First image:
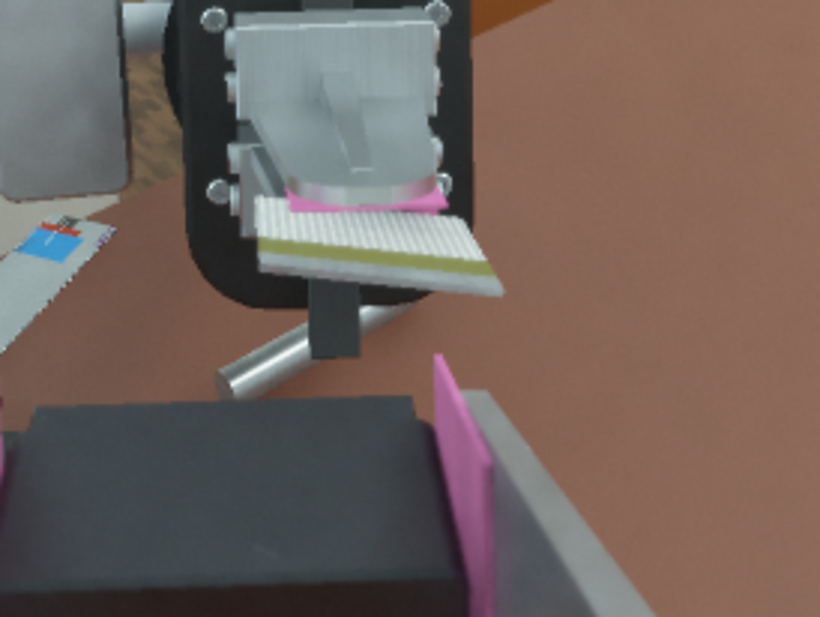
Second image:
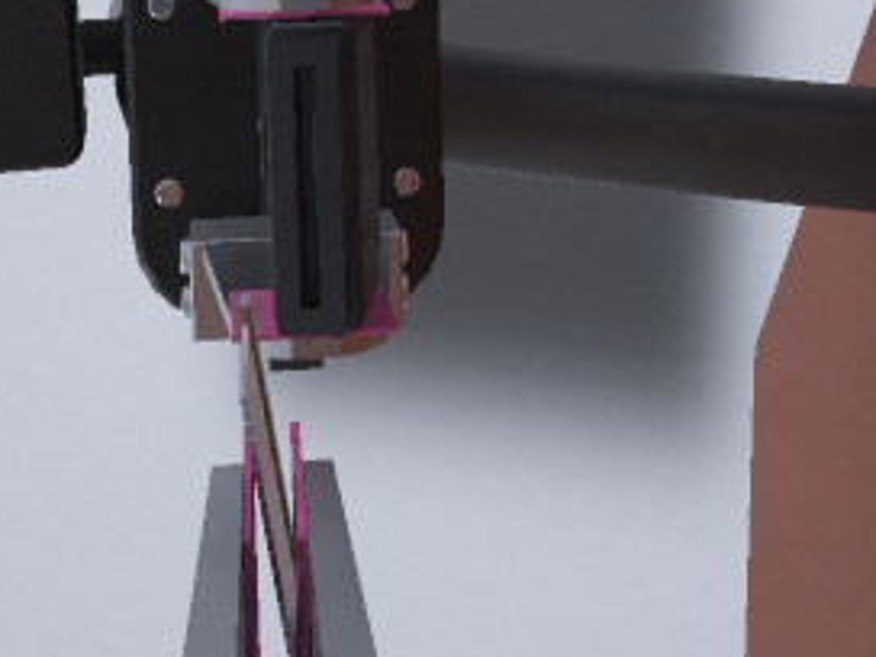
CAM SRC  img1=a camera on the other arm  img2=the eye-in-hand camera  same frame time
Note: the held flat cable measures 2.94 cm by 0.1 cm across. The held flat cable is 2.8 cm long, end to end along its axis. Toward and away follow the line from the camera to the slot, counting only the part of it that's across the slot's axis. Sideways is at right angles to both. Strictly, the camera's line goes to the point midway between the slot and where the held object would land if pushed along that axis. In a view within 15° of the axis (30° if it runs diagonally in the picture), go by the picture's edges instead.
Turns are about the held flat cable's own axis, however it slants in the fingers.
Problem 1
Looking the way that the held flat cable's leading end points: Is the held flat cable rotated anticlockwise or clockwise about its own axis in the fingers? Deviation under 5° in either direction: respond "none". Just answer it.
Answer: anticlockwise
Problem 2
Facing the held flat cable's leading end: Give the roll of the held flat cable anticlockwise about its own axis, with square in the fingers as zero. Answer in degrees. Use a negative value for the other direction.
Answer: -8
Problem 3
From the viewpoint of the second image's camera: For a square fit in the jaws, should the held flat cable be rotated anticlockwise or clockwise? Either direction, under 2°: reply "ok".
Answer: clockwise
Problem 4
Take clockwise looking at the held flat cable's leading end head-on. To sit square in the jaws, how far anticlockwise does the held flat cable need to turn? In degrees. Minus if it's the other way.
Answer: +8
